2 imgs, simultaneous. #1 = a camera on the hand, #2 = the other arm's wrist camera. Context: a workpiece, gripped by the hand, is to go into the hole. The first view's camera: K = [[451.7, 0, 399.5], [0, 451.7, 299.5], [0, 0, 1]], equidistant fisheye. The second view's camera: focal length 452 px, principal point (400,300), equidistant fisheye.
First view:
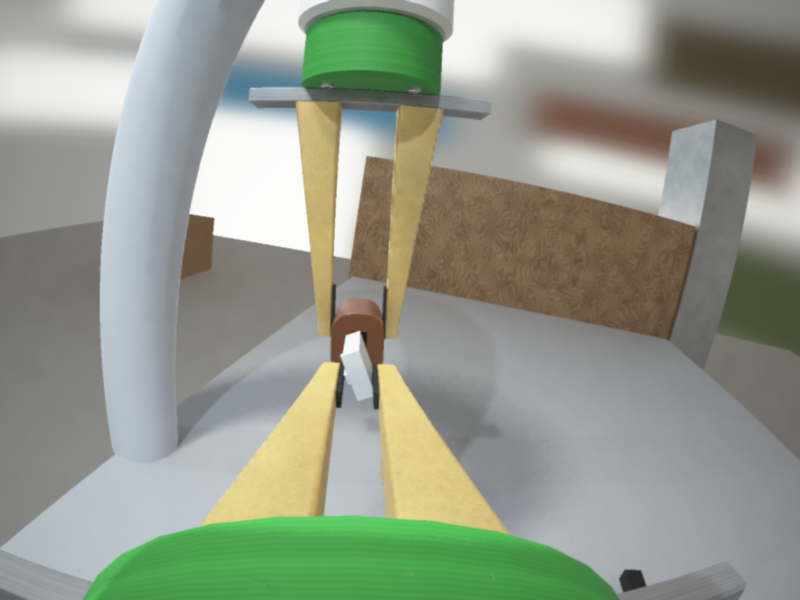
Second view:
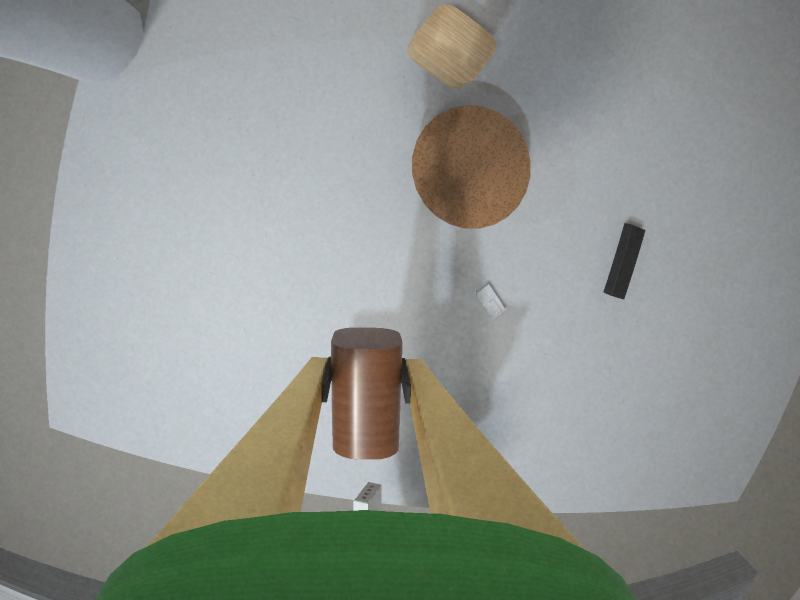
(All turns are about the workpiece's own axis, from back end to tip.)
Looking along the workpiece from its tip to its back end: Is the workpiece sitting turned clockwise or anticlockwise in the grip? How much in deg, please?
Clockwise, 21°

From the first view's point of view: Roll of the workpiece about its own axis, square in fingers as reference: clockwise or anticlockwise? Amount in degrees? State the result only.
Anticlockwise, 21°
